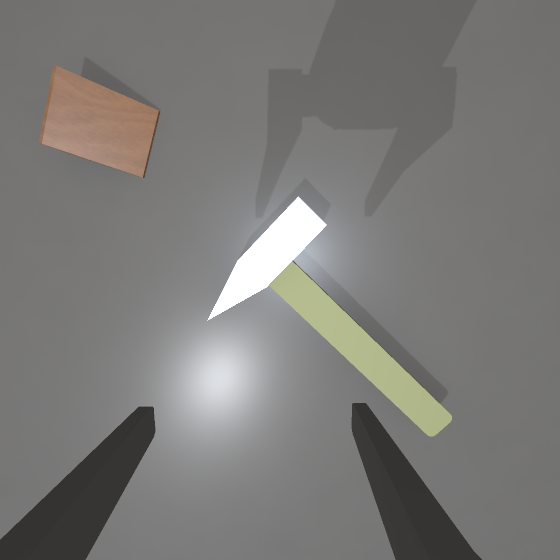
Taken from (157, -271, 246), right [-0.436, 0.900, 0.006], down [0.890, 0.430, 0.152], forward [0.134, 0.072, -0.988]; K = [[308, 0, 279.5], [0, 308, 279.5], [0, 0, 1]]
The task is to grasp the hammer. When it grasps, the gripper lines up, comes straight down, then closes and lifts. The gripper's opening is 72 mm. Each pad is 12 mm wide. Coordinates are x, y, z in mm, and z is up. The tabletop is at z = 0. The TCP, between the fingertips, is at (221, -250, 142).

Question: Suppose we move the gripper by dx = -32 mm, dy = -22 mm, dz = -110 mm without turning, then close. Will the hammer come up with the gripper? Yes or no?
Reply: No

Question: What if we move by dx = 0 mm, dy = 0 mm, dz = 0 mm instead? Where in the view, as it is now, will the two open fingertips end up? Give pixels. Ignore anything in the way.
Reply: (154, 419) and (351, 416)

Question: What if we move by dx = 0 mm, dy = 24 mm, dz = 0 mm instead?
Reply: (214, 445) and (408, 442)

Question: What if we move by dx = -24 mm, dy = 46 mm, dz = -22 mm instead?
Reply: (293, 384) and (457, 382)

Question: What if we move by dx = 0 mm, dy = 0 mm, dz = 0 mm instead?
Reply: (155, 417) and (352, 414)
